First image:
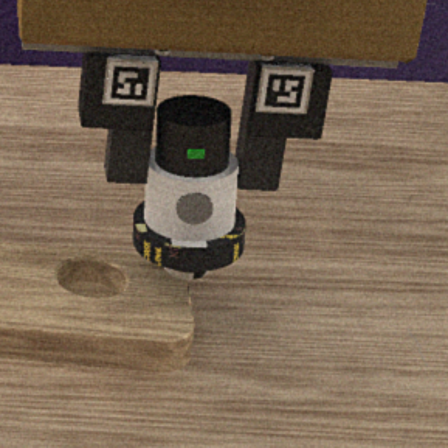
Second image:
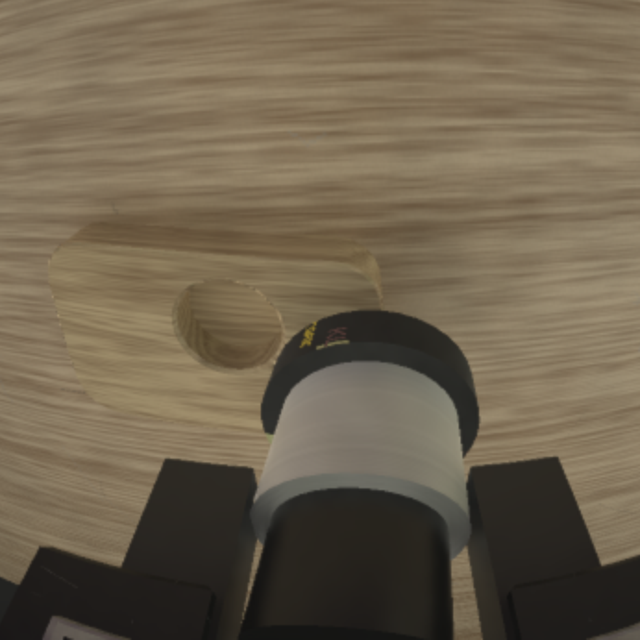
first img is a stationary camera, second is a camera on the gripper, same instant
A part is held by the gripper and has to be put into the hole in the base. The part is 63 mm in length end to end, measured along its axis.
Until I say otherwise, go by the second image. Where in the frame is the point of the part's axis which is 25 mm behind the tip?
[367, 447]

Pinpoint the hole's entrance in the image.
[227, 330]

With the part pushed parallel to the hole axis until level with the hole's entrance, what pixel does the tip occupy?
[373, 341]

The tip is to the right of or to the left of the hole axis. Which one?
right

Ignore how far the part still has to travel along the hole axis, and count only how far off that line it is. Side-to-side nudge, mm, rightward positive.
-33.2 mm

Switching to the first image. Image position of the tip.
[186, 268]

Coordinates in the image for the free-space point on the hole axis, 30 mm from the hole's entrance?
[99, 205]

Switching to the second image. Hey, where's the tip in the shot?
[374, 361]

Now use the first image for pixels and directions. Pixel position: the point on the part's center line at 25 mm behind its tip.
[189, 207]

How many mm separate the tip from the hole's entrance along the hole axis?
7.5 mm

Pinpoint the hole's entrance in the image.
[91, 276]

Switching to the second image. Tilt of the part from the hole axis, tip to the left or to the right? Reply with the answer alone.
right

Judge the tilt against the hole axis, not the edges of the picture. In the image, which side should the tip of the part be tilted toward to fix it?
Left

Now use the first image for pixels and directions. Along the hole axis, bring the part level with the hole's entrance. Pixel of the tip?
[184, 285]

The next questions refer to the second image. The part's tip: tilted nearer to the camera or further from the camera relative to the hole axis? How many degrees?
0.5° further
